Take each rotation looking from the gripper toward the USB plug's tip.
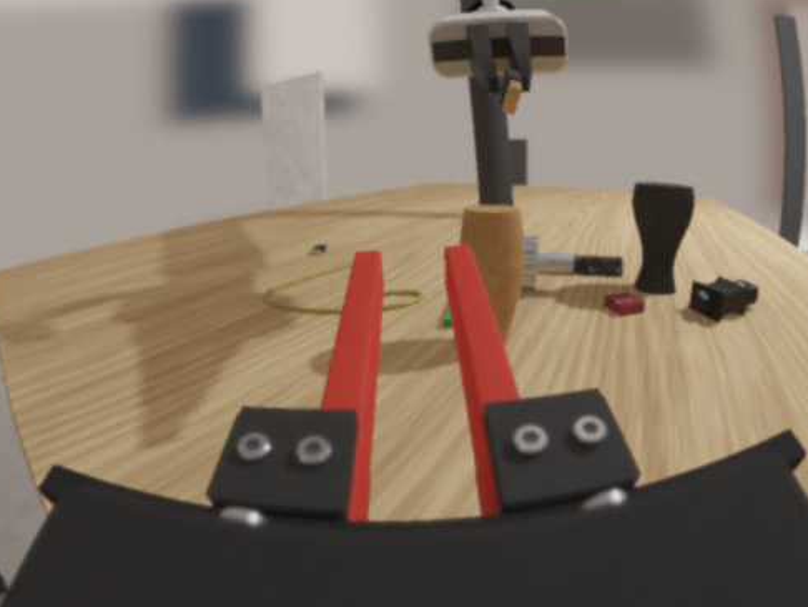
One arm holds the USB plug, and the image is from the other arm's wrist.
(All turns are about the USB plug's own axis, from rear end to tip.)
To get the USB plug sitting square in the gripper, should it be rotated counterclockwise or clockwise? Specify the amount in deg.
19° clockwise
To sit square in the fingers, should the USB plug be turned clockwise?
yes
